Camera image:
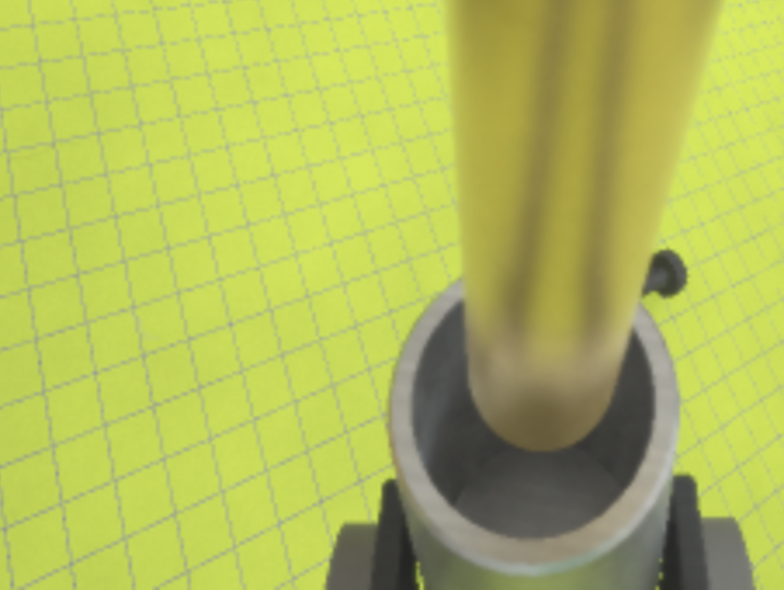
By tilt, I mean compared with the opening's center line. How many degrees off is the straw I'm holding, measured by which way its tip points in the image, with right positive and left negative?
-2°
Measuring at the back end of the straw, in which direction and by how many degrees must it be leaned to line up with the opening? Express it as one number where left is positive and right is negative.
+2°
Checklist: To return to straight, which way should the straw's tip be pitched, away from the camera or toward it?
The tip should be pitched 9° toward the camera.
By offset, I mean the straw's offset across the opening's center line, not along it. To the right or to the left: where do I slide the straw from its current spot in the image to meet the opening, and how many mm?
To the left, 0.7 mm
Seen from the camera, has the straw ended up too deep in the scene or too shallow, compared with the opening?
Too deep
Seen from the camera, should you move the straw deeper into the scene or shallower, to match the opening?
Shallower
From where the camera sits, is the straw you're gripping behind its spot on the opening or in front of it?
Behind
